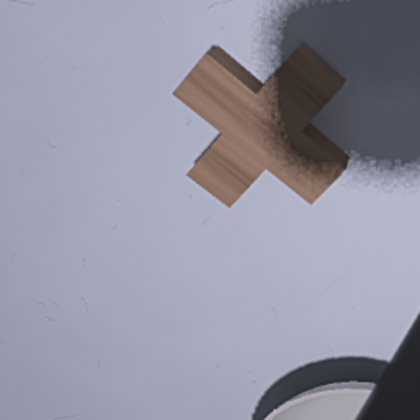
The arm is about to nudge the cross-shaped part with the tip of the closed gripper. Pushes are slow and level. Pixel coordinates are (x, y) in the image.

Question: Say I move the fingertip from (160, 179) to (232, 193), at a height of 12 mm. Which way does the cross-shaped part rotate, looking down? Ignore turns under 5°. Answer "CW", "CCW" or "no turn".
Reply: CCW

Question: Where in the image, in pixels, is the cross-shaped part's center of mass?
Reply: (266, 127)

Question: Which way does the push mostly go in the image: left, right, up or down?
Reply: right
